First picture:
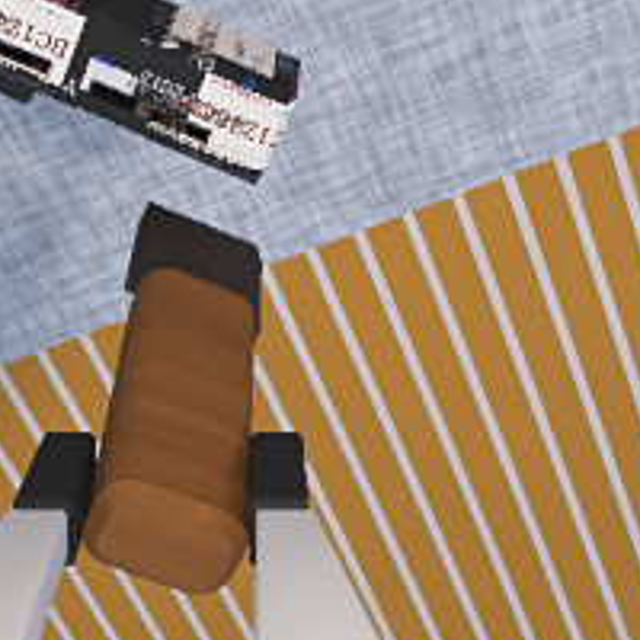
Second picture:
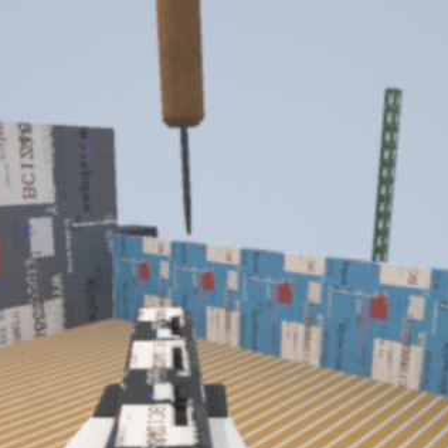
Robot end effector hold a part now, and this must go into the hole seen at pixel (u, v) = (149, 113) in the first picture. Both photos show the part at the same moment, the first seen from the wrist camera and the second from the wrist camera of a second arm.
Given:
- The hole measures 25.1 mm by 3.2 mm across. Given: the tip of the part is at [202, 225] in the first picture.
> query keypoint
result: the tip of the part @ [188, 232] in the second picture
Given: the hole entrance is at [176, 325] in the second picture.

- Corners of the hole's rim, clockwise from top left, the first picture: [95, 82], [208, 131], [202, 144], [89, 95]
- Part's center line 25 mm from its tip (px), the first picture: [195, 282]
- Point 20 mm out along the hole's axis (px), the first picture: [136, 149]
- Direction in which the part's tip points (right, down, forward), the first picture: [0.01, -0.49, 0.87]
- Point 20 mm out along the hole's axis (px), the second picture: [175, 267]
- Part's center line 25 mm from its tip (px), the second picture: [185, 159]
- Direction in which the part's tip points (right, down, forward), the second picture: [0.04, 0.97, 0.26]
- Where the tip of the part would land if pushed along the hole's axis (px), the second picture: [188, 313]
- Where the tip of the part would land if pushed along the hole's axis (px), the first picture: [215, 166]
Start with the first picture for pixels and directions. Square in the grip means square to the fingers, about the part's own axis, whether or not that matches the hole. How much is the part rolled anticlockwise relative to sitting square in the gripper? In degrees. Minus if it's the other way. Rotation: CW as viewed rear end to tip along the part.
-24
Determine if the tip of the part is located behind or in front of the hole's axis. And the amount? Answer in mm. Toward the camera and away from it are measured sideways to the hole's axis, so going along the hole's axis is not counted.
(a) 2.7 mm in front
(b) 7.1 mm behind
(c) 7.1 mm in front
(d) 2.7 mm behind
b
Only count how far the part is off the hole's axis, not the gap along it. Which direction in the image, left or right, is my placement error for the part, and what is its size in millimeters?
Right, 16.2 mm
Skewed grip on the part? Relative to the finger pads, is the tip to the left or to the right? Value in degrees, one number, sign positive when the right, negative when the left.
+1
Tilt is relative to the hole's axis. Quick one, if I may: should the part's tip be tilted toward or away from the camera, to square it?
Toward
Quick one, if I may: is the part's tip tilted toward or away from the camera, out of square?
Away
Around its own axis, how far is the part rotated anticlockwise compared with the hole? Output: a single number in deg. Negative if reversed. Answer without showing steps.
0
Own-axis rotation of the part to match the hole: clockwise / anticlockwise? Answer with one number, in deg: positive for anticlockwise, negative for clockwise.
0
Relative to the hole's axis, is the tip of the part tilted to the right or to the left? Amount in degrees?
2° left
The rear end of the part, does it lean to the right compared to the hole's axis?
Yes
